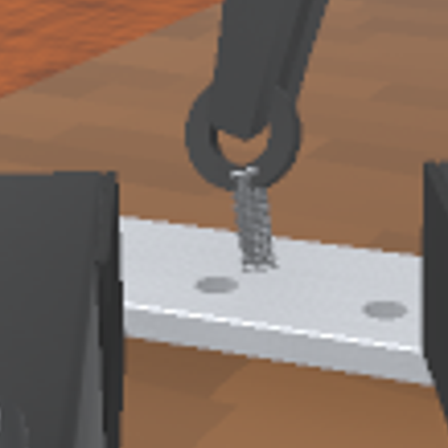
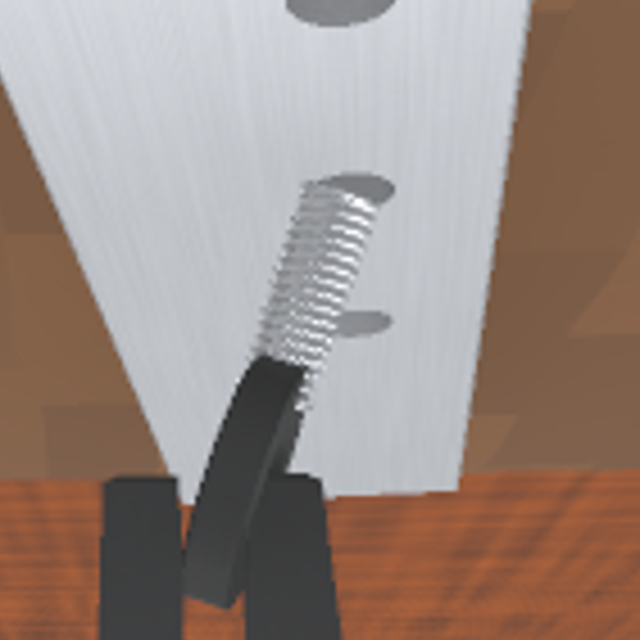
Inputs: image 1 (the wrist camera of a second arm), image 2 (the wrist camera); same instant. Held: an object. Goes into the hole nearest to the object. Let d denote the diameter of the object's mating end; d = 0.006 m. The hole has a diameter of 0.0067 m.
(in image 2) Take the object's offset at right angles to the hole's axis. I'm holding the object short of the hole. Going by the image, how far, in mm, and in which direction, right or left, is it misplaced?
0.6 mm, left
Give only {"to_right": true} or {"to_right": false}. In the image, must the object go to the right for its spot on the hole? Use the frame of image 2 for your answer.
{"to_right": true}
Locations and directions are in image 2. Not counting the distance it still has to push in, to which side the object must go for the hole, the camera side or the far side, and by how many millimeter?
To the far side, 7.0 mm.
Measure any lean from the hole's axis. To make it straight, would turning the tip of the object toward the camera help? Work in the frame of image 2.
No
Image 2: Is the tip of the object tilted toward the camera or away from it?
toward
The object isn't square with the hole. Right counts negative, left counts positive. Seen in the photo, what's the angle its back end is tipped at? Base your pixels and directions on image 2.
21.4°
